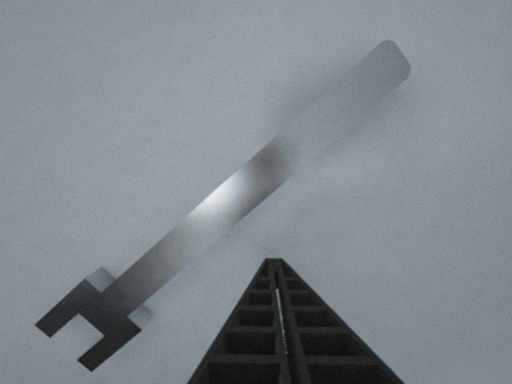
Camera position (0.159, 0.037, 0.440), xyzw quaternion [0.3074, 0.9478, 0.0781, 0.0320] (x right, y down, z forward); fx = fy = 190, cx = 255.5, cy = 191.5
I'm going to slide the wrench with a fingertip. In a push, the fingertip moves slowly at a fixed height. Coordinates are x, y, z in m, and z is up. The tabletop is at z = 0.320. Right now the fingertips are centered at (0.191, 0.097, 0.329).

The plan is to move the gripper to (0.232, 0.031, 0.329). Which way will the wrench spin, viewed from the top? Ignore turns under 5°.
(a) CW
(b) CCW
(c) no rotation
c

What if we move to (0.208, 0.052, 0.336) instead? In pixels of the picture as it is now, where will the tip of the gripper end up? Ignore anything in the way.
(205, 230)
